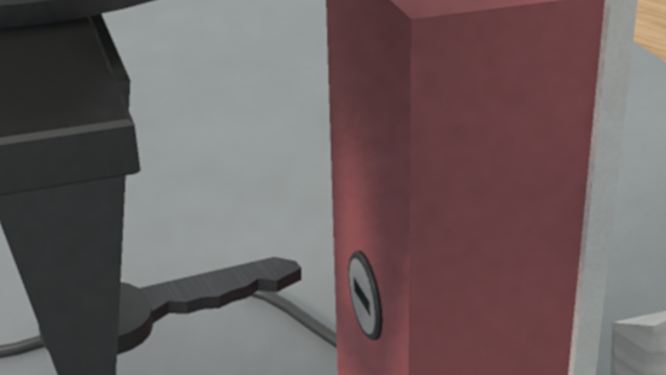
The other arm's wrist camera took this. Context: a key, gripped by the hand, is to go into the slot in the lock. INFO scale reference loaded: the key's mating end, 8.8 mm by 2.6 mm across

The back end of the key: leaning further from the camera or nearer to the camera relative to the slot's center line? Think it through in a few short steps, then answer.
If it were straight, the key would be seen about 78° from end-on
It's seen about 70° from end-on
Its back end leans 78 - 70 = 8° nearer to the camera, so its tip points further from the camera
Final answer: Nearer
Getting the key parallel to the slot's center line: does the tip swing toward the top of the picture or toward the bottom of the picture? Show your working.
Tip at [298, 270]
30 mm back along its center line: [137, 309]
If it were straight, that would be at [133, 303]
The difference has a component of 6.6 px toward the bottom of the picture
At about 5.77 px/mm, that's 6.6 / 5.77 = 1.1 mm
Its back end leans asin(1.1 / 30) = 2° that way, so its tip points toward the top of the picture
Final answer: Down
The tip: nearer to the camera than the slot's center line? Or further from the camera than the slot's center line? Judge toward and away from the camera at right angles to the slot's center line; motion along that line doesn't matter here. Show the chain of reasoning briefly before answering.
Tip at [298, 270], slot at [362, 296]
Gap along the axis ≈ 12.6 mm
Pushed straight in, it lands at [363, 257]
Its miss has a component of 9.3 px nearer to the camera
Scale that way ≈ 1.4 px/mm
Offset = 9.3 / 1.4 = 6.6 mm
Final answer: Nearer
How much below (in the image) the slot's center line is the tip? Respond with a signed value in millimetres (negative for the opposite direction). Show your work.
Tip at [298, 270], slot at [362, 296]
Gap along the axis ≈ 12.6 mm
Pushed straight in, it lands at [363, 257]
Its miss has a component of 37.6 px toward the top of the picture
Scale that way ≈ 5.26 px/mm
Offset = 37.6 / 5.26 = 7.1 mm
Final answer: -7.1
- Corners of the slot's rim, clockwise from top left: [353, 276], [370, 302], [370, 316], [354, 290]
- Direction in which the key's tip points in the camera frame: [0.87, -0.19, 0.45]
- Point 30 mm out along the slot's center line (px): [207, 328]
